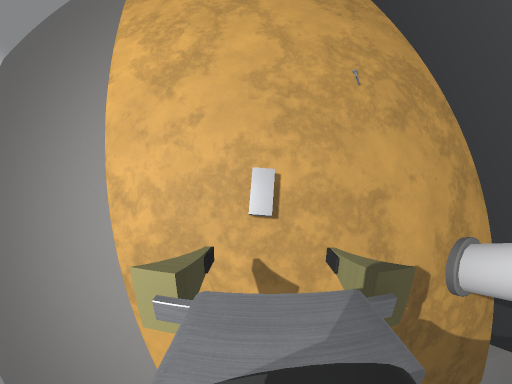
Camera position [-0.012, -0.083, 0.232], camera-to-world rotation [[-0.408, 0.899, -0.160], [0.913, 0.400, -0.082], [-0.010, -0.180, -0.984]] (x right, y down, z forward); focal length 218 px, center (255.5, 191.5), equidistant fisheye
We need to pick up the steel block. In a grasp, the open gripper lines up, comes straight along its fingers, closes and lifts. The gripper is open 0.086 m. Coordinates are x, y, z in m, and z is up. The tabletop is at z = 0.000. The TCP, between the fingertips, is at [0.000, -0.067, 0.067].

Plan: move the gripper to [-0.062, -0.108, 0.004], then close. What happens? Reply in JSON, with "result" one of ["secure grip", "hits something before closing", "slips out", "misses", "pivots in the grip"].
{"result": "secure grip"}
